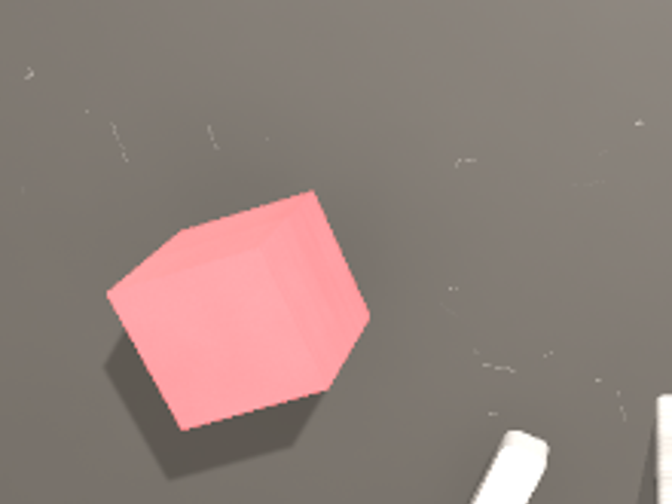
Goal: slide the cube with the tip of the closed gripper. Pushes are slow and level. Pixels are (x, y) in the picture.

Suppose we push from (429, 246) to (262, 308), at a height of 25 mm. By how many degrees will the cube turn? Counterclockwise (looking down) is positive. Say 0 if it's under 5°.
0
